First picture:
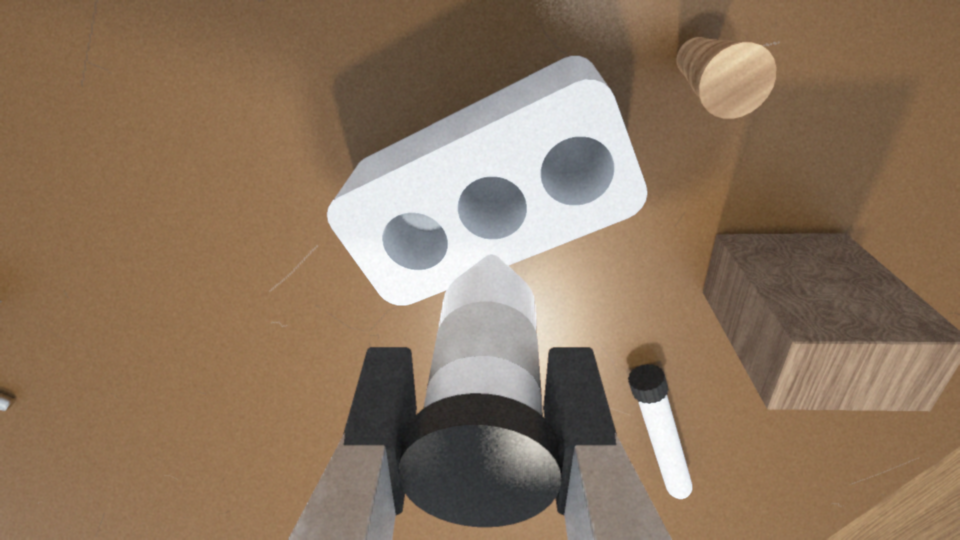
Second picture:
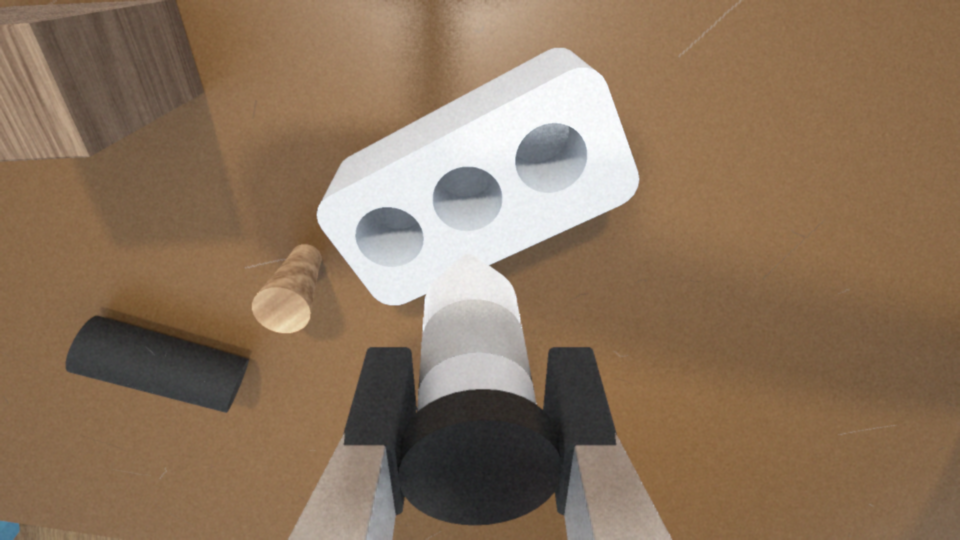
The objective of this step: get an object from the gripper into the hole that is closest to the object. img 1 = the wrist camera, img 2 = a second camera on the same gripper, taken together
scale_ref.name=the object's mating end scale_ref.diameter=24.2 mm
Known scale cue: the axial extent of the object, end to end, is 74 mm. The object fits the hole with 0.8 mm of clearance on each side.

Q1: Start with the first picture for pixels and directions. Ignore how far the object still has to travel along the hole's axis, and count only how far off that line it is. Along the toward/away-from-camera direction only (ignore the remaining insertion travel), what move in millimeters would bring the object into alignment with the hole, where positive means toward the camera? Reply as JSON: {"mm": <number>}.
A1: {"mm": -2.1}

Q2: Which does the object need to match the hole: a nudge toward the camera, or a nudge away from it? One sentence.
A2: It needs a nudge away from the camera.

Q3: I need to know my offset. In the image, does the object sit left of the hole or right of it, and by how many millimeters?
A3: Right of it, 1.0 mm

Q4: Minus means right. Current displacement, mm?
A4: -1.0 mm
